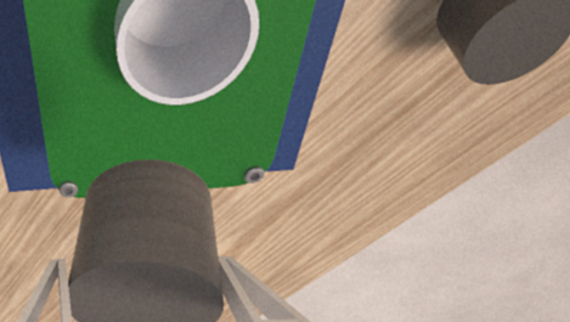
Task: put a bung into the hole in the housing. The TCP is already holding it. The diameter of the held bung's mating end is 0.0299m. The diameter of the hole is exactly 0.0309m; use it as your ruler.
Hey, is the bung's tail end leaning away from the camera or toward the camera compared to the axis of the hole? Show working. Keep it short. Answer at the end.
Leading end at x=147, y=205
20 mm back along its center line: x=143, y=278
If it were straight, that would be at x=156, y=273
The difference has a component of 3.6 px away from the camera
At about 3.03 px/mm, that's 3.6 / 3.03 = 1.2 mm
Its tail end leans asin(1.2 / 20) = 3° that way, so its leading end points toward the camera
Final answer: away
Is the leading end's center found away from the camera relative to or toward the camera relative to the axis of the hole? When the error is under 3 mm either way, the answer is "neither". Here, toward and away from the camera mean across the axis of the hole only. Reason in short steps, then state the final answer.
Leading end at x=147, y=205, hole at x=186, y=42
Gap along the axis ≈ 40.4 mm
Pushed straight in, it lands at x=132, y=101
Its miss has a component of 40.9 px away from the camera
Scale that way ≈ 3.47 px/mm
Offset = 40.9 / 3.47 = 11.8 mm
Final answer: away
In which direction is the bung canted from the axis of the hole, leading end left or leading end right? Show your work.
Leading end at x=147, y=205
20 mm back along its center line: x=143, y=278
If it were straight, that would be at x=156, y=273
The difference has a component of 14.3 px left
At about 4.88 px/mm, that's 14.3 / 4.88 = 2.9 mm
Its tail end leans asin(2.9 / 20) = 8° that way, so its leading end points right
Final answer: right
